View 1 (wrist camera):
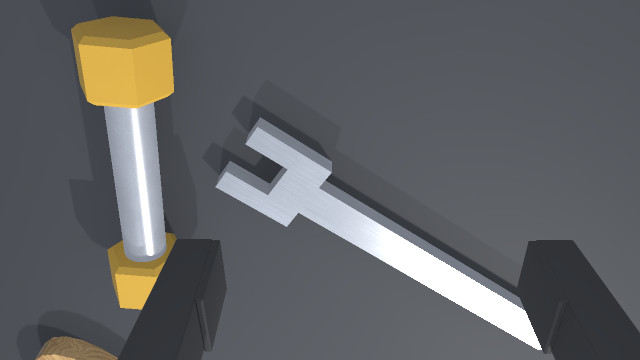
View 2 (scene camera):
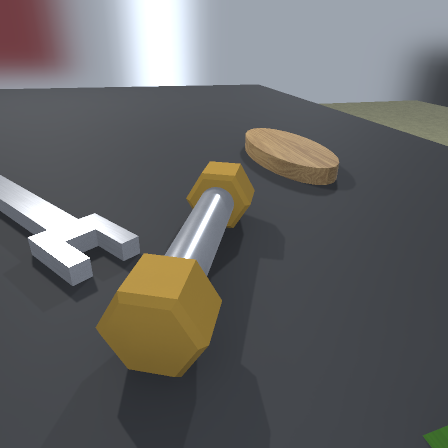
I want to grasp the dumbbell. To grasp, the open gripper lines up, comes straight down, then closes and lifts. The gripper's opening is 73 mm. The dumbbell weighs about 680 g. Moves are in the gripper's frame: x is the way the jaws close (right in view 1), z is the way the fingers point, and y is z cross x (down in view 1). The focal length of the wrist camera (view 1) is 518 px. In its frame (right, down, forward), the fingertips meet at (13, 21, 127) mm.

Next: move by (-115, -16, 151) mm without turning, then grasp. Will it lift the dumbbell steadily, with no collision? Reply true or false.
false

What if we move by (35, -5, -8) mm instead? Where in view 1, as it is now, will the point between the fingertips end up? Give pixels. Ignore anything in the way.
(531, 271)

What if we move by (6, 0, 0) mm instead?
(396, 265)
